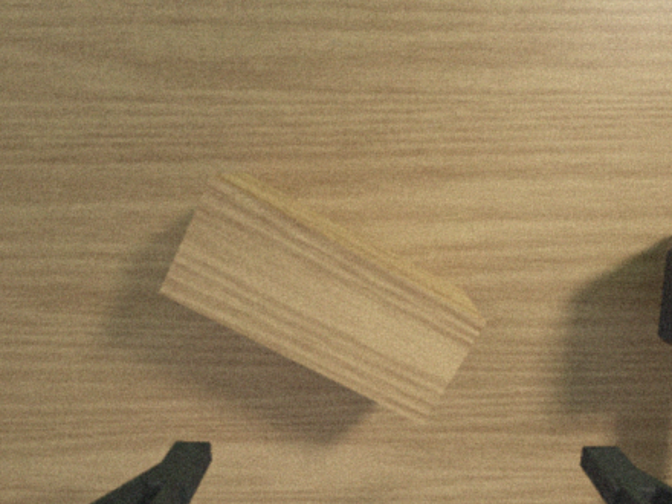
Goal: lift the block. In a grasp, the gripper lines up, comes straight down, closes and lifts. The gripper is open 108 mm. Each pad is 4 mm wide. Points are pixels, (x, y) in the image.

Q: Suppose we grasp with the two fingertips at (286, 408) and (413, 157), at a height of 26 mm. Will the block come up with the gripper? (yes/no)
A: yes
